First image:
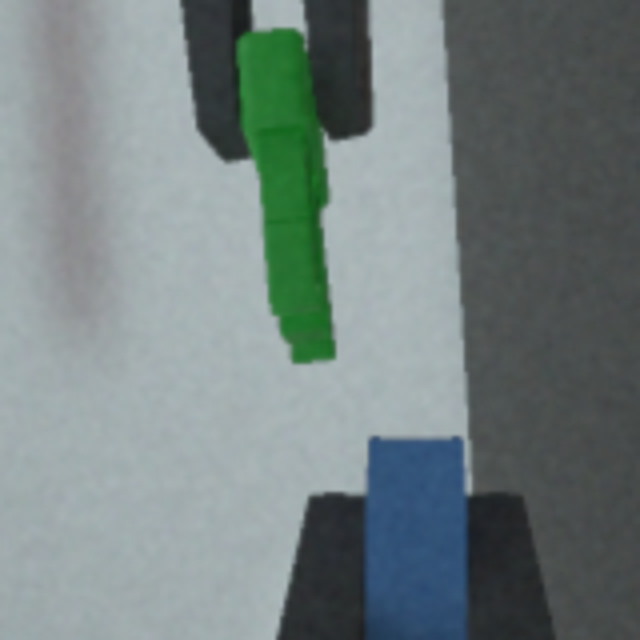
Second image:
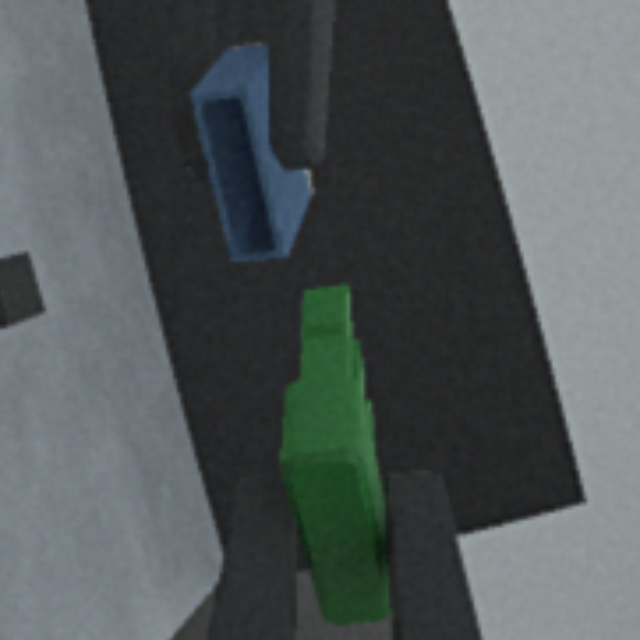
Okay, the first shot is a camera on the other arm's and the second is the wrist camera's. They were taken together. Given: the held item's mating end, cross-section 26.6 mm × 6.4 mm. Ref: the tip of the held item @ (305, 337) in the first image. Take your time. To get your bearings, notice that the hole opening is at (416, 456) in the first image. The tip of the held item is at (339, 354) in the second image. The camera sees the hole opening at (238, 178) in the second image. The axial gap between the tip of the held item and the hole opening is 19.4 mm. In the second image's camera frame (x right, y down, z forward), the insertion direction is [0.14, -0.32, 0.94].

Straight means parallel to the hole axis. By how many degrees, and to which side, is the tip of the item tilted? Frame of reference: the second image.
9° to the left

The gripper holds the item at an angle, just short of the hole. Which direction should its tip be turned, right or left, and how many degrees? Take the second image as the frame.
Right, 9 degrees

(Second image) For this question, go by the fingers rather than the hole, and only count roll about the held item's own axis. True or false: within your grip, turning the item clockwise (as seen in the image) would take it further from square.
False

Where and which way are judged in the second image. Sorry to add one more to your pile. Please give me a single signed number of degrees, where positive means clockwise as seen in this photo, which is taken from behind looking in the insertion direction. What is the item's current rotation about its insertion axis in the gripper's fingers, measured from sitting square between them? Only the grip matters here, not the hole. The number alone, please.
-9

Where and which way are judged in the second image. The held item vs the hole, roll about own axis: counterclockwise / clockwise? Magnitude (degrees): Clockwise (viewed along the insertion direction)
1° clockwise

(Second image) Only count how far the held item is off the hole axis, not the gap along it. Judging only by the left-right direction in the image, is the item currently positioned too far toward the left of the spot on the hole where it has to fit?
No

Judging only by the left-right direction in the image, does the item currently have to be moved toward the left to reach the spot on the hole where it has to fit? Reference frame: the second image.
Yes

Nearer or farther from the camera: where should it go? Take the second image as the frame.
nearer

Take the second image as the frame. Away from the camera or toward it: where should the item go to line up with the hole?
Toward it
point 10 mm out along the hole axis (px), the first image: (416, 370)
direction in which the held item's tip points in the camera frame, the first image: [0.13, 0.85, -0.51]
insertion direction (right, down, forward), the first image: [0.00, 0.90, -0.44]
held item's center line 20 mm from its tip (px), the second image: (340, 440)
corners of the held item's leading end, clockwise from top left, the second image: (303, 291), (347, 284), (372, 412), (331, 417)
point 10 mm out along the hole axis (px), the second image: (224, 204)
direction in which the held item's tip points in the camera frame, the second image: [0.00, -0.38, 0.93]
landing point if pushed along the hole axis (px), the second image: (354, 291)
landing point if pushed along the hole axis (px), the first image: (301, 479)

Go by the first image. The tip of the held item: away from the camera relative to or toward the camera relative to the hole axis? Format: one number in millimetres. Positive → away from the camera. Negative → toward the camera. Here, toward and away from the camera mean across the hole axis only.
23.2

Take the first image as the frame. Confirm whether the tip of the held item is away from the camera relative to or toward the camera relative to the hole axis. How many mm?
23.2 mm away

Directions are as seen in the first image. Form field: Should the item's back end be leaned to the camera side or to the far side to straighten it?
The back end should be leaned 5° to the camera side.

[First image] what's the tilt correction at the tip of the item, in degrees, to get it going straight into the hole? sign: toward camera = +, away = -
-5°
